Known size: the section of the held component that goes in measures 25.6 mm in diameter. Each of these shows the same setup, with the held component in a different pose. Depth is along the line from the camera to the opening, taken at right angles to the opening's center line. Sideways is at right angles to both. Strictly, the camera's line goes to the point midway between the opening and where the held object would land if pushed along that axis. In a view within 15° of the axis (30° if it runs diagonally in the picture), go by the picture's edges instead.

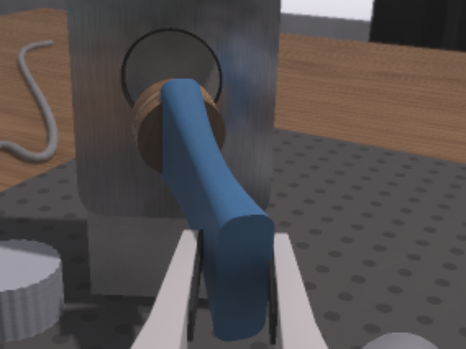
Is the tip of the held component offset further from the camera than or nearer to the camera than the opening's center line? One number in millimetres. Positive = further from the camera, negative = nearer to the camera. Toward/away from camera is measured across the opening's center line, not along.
+9.0
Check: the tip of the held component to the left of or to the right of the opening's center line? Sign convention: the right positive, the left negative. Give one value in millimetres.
+4.3
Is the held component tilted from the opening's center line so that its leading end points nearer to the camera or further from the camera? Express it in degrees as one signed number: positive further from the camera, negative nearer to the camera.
-3
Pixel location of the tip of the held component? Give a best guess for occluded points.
(172, 116)
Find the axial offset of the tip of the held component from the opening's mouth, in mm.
4.9 mm

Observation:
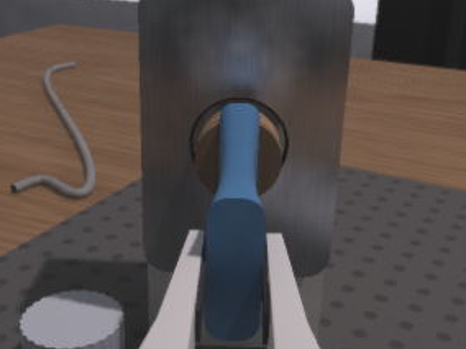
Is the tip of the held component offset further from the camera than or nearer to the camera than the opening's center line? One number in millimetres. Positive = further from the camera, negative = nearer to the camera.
0.0
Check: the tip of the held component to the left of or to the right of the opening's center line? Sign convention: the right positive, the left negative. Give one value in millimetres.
0.0
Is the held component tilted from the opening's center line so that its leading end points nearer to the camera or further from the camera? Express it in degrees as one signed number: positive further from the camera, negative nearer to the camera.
0
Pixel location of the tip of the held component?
(238, 145)
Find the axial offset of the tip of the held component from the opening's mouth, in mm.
0.2 mm

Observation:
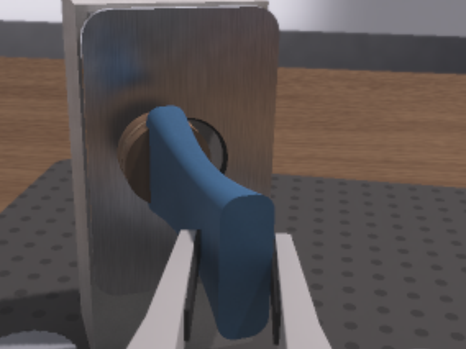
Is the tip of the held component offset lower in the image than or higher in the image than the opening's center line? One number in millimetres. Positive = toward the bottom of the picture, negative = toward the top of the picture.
-8.7
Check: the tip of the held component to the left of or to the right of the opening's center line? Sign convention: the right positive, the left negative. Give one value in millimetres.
-10.1
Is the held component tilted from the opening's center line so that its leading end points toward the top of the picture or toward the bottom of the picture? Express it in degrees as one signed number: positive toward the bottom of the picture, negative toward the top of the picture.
0
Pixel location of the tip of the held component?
(157, 149)
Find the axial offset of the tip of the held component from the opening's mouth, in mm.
8.4 mm

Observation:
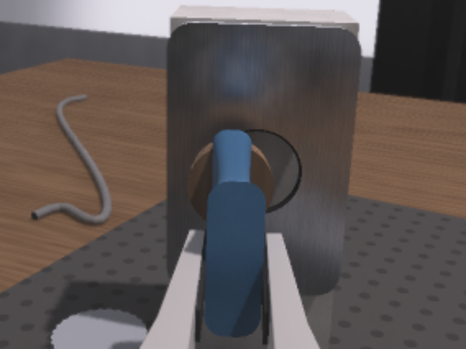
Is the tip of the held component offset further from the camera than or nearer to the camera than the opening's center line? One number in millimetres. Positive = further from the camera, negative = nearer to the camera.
-4.2
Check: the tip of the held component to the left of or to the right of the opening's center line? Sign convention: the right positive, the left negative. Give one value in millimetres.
-8.5
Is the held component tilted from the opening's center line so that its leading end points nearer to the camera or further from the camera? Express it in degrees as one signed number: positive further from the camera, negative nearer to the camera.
+7
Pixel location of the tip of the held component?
(230, 177)
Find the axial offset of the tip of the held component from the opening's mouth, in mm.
16.1 mm

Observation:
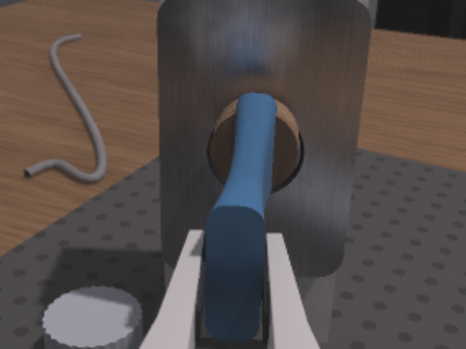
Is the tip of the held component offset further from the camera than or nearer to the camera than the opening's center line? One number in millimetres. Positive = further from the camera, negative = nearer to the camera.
-8.0
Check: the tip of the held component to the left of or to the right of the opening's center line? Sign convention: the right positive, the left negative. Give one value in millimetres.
+0.6
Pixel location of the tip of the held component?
(256, 133)
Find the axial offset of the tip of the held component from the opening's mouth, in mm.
3.0 mm

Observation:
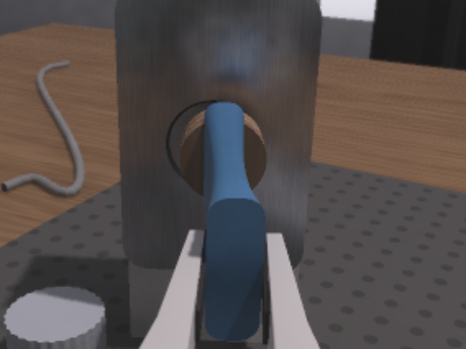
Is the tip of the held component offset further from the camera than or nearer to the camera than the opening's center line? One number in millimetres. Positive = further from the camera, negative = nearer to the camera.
-3.5
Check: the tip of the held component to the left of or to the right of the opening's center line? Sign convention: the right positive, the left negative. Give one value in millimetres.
+2.6
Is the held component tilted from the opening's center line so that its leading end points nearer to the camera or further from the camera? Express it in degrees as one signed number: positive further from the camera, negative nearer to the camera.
+1
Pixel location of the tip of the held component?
(221, 144)
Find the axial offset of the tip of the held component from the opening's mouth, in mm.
7.3 mm

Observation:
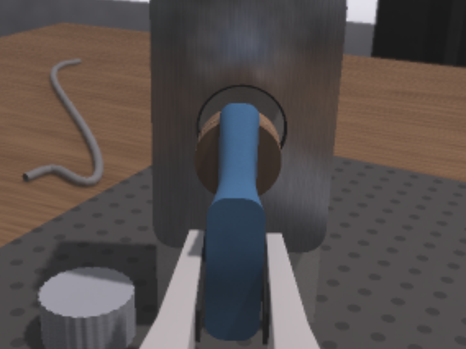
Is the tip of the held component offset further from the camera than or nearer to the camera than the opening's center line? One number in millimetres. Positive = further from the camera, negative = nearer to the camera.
-1.0
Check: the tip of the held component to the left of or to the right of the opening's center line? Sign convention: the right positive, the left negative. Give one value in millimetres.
-0.8
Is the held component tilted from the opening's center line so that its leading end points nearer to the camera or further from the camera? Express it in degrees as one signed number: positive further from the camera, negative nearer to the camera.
0
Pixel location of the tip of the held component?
(238, 145)
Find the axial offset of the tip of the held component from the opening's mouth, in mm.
19.3 mm

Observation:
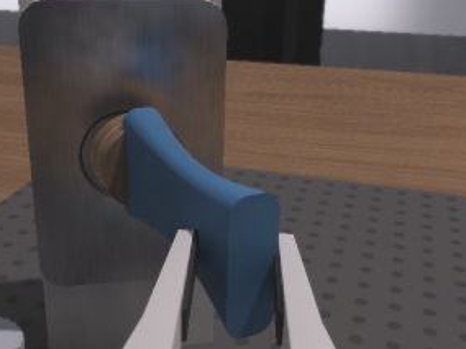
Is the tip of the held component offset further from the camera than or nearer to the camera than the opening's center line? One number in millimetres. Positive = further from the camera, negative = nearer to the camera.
-6.2
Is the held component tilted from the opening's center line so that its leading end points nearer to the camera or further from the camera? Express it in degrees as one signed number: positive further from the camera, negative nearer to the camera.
-2
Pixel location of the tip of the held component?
(130, 152)
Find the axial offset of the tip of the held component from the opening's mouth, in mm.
13.5 mm
